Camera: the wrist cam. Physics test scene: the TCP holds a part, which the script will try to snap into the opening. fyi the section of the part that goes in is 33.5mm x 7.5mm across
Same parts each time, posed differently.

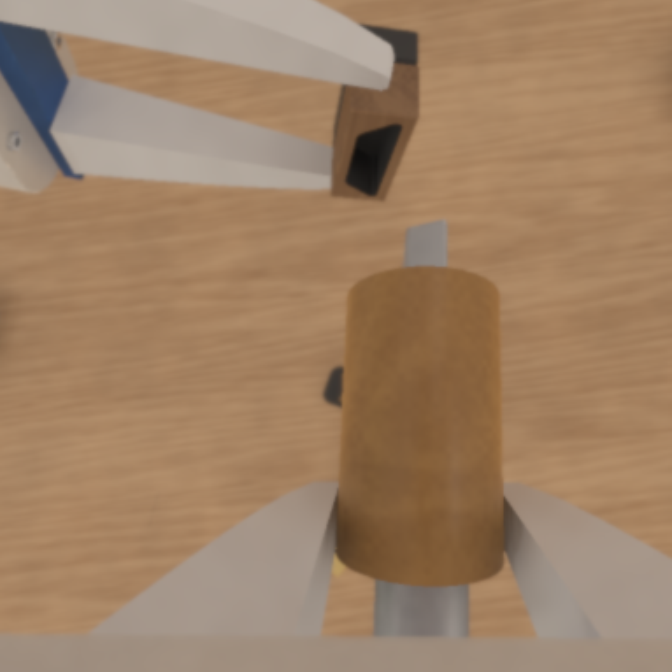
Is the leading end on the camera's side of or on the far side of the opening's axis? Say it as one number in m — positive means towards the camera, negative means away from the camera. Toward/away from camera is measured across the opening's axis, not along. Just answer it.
0.0128
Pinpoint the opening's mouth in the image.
(369, 162)
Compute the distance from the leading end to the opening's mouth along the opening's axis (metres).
0.0263

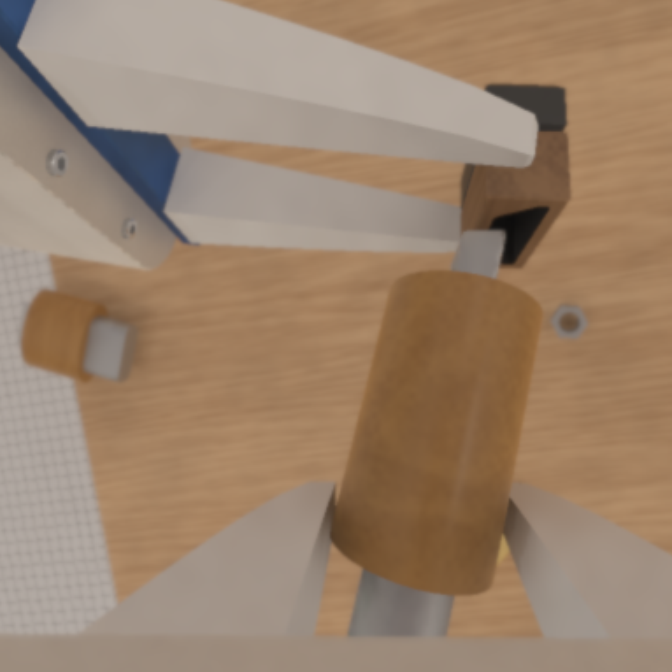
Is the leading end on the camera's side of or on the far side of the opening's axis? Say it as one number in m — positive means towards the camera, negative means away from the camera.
0.0011
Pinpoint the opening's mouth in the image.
(507, 238)
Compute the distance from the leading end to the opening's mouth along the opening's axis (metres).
0.0028

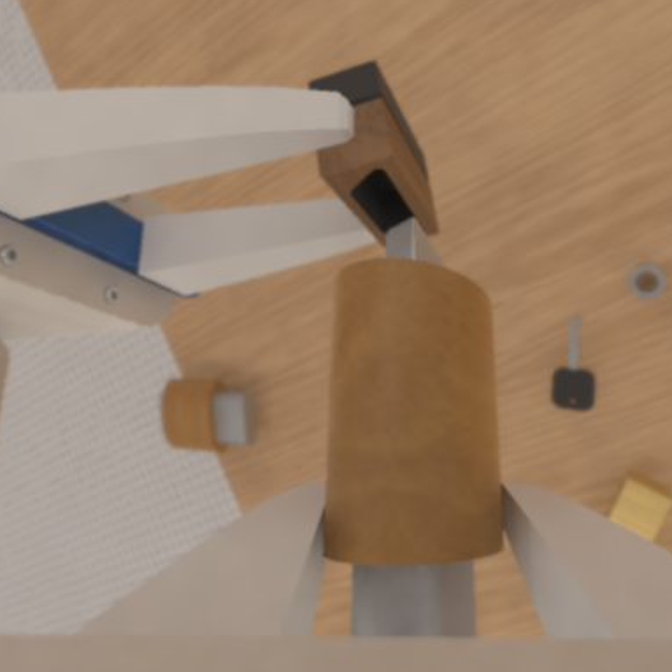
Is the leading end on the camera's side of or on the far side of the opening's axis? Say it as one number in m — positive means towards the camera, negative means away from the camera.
0.0009
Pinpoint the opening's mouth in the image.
(386, 209)
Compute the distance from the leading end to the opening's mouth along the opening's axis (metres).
0.0108

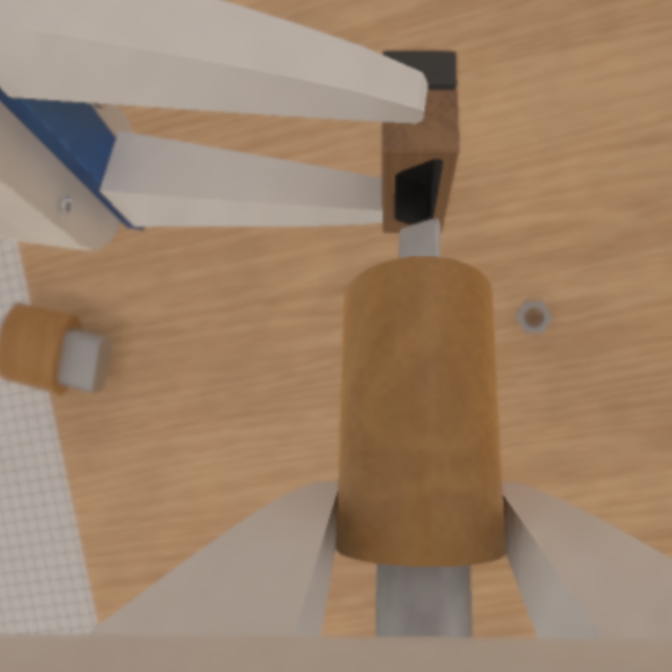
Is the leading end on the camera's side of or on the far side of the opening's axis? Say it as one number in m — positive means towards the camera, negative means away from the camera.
0.0000
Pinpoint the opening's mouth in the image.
(415, 198)
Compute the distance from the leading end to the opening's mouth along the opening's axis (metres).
0.0116

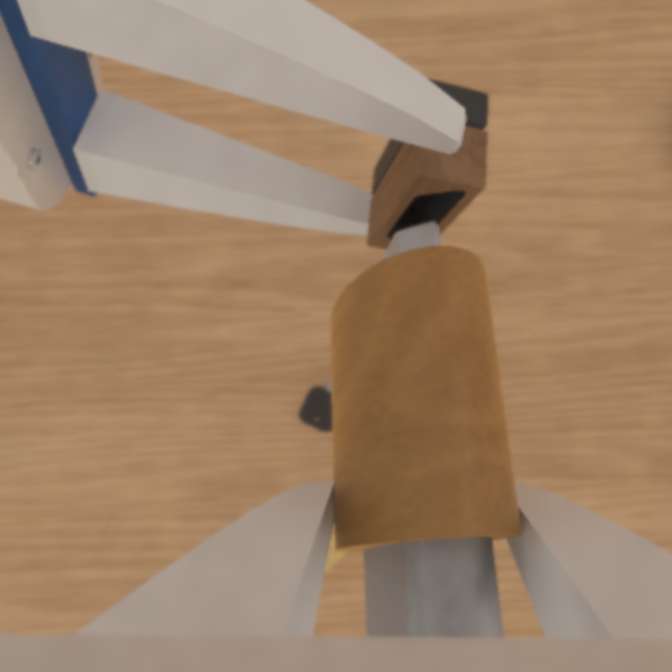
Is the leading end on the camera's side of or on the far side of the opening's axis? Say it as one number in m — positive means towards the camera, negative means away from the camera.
0.0012
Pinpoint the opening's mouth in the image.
(419, 221)
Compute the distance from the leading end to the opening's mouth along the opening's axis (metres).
0.0094

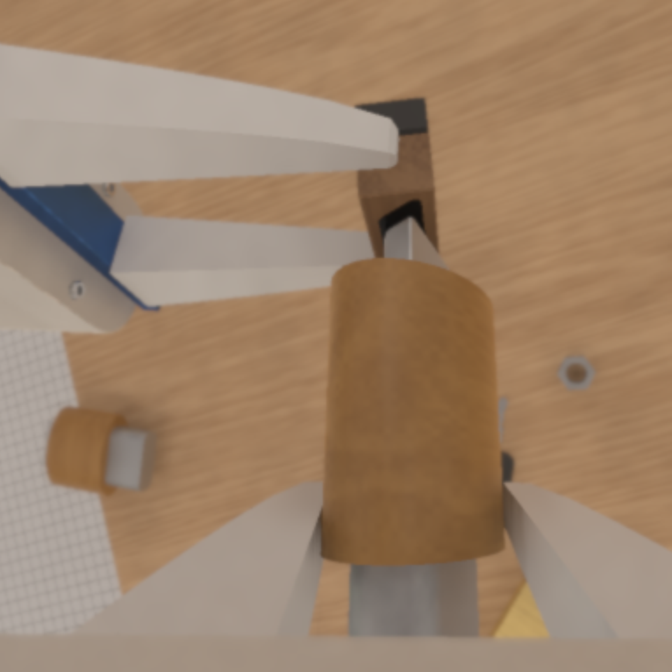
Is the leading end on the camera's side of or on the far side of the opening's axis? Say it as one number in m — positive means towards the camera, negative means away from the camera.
0.0032
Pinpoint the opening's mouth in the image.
(404, 244)
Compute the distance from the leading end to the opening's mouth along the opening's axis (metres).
0.0030

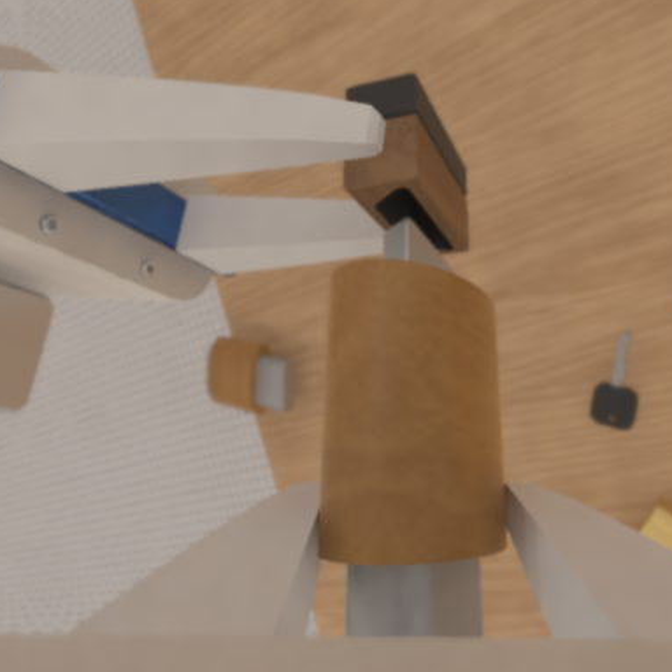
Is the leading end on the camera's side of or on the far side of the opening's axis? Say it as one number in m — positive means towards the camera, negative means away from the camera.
-0.0002
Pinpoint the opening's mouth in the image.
(413, 224)
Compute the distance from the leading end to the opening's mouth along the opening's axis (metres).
0.0054
